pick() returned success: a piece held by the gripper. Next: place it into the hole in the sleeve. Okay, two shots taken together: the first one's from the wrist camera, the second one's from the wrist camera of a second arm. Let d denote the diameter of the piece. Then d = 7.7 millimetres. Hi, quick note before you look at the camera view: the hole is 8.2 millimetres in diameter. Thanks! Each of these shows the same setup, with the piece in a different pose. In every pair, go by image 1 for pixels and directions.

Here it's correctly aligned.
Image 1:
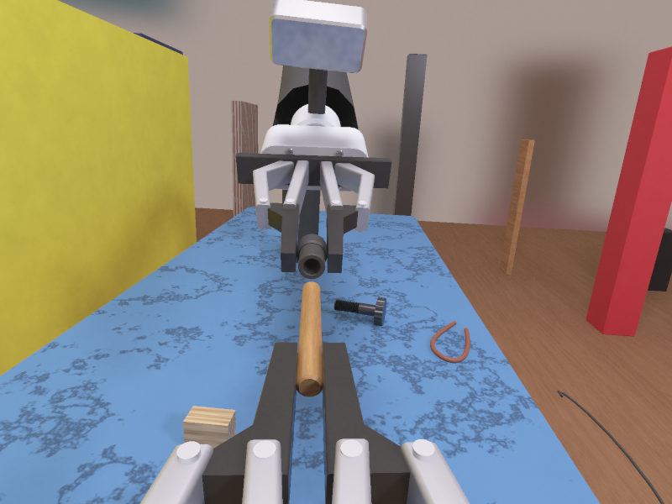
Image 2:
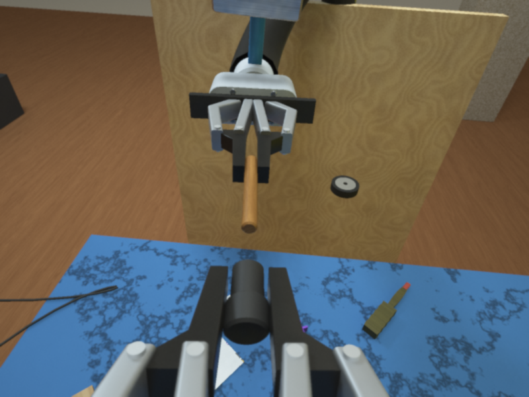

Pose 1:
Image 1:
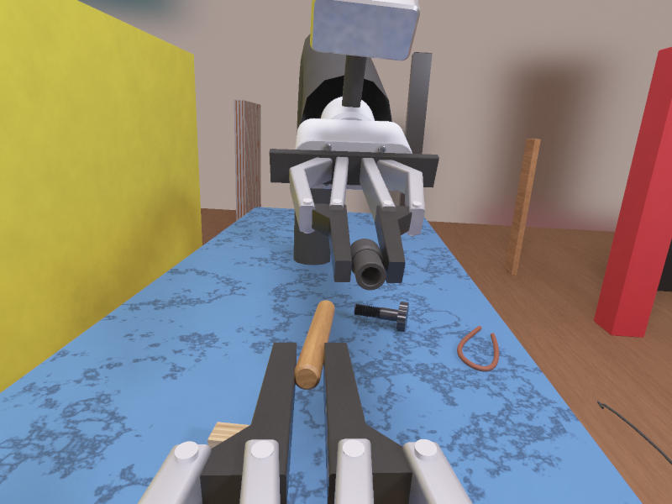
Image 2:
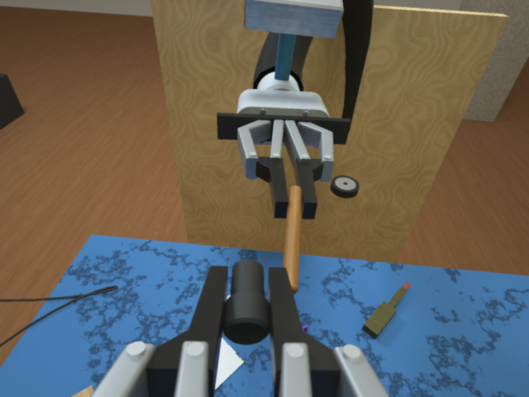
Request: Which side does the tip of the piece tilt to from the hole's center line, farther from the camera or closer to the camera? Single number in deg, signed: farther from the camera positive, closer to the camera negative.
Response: 11
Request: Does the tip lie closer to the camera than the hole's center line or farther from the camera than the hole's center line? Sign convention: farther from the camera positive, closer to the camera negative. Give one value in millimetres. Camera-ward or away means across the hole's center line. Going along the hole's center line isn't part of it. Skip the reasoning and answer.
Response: 10.6
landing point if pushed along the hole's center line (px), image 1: [326, 307]

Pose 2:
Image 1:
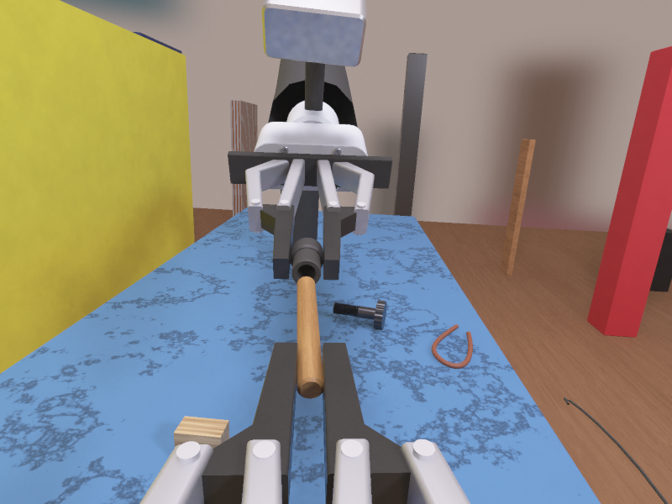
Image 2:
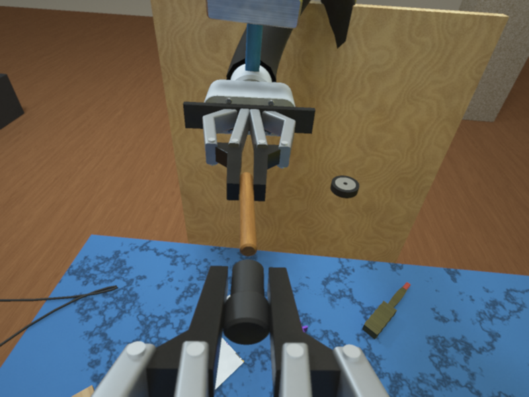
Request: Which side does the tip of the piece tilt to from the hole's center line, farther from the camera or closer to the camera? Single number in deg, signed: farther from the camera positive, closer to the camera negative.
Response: -3
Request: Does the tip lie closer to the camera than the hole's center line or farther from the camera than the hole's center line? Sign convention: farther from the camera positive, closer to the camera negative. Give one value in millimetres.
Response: 0.1
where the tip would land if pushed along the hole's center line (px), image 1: [306, 274]
